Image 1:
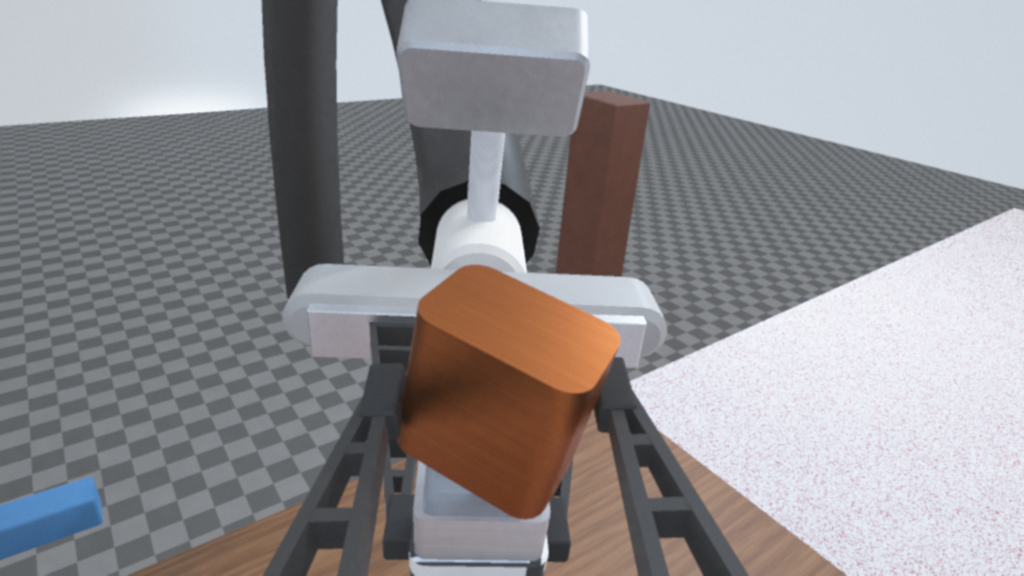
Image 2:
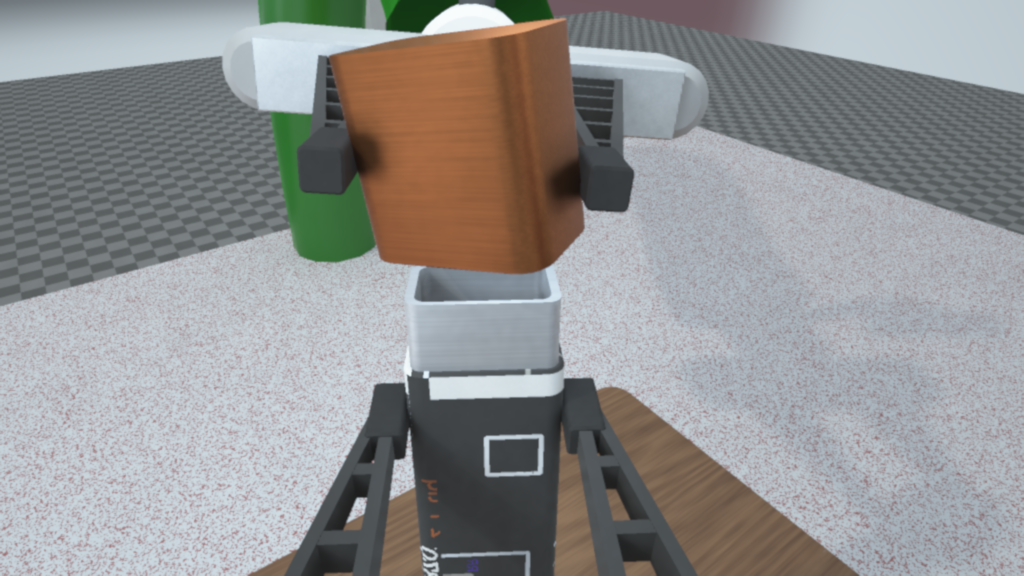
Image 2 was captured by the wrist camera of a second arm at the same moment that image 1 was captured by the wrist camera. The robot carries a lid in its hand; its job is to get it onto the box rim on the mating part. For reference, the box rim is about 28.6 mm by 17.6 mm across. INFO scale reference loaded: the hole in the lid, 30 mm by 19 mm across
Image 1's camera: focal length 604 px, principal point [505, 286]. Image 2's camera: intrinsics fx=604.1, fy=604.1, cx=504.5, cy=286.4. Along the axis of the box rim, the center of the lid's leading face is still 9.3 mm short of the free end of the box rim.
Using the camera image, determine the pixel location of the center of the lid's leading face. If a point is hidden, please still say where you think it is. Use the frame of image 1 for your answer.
[484, 447]
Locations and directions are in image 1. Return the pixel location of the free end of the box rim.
[482, 485]
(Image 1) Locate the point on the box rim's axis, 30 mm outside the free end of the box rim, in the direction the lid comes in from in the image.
[490, 384]
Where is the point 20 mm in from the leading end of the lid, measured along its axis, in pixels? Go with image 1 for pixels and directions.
[504, 379]
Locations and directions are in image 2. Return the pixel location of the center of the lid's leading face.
[481, 241]
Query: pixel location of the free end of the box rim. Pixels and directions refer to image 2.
[482, 282]
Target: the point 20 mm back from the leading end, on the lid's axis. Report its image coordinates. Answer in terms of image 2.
[462, 131]
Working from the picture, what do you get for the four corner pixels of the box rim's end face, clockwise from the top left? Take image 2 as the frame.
[412, 264], [552, 262], [563, 301], [402, 305]
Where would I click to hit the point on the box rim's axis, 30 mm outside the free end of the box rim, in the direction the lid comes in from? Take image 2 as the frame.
[479, 122]
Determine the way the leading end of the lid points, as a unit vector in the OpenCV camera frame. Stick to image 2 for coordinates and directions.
[0.14, 0.89, 0.44]
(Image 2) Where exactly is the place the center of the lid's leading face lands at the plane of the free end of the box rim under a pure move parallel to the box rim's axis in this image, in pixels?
[482, 288]
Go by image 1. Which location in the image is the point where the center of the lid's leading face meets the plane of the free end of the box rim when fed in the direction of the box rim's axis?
[482, 475]
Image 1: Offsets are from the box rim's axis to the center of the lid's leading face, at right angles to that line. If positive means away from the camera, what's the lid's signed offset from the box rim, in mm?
+2.6 mm
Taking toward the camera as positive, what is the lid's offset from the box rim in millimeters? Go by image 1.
-2.6 mm
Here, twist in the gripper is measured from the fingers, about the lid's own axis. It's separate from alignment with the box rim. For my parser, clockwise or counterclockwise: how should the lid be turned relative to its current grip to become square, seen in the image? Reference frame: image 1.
counterclockwise
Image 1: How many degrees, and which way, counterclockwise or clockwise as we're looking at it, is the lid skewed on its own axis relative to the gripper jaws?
29 degrees clockwise
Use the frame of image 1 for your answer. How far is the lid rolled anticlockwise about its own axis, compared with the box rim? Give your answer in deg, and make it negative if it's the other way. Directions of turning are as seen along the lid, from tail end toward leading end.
-29
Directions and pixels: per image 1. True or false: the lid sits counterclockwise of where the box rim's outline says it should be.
False.
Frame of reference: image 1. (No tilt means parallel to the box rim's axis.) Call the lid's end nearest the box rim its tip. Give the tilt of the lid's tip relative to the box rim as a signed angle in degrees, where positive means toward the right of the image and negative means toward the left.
-8°
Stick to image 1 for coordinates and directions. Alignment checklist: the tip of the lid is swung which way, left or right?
left
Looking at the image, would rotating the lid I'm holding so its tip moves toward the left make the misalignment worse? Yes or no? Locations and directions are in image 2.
No
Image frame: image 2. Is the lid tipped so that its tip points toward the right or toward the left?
Its tip points toward the right.
